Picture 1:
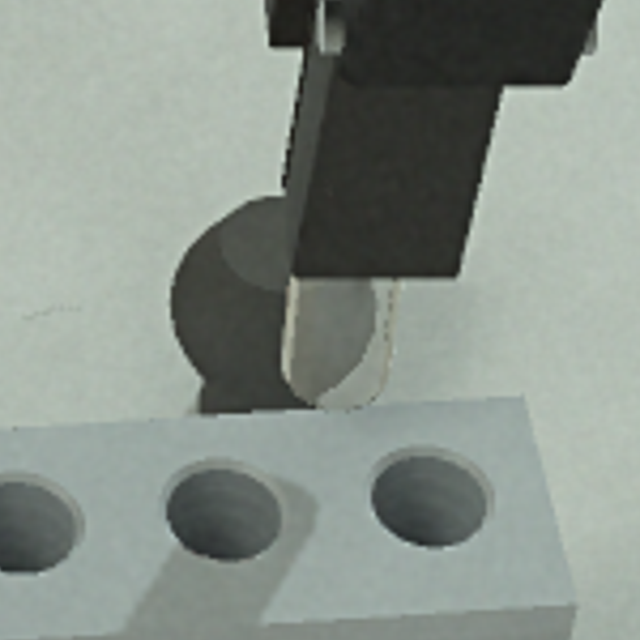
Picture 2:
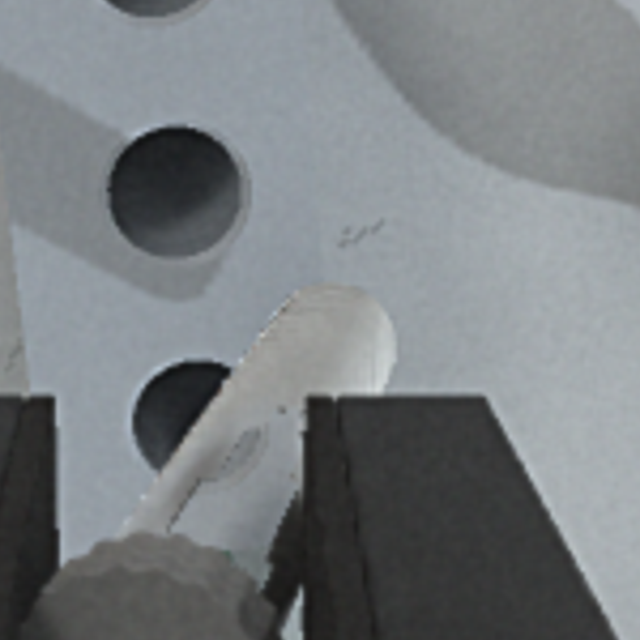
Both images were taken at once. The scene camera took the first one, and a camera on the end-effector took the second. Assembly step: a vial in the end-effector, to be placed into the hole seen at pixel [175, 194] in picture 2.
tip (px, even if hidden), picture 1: (335, 366)
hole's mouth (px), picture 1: (224, 510)
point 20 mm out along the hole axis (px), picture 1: (243, 384)
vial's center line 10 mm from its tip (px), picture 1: (341, 323)
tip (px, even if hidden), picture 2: (332, 344)
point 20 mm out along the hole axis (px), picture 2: (192, 248)
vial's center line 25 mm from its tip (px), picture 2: (295, 409)
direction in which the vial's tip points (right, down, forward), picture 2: [0.15, -0.24, 0.96]
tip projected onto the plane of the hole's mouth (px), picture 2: (321, 322)
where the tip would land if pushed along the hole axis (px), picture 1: (328, 411)

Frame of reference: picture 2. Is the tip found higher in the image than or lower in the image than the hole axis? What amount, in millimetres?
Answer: 11 mm lower

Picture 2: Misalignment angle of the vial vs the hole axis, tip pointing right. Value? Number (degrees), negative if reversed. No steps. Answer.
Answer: 13

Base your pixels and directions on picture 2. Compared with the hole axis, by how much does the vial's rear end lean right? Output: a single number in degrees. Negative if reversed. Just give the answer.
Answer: -13

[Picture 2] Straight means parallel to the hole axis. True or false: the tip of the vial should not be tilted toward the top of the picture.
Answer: False

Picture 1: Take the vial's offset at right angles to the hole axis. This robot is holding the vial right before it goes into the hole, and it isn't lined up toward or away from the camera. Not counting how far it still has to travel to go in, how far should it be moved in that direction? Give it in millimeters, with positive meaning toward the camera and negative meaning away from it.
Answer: +15 mm
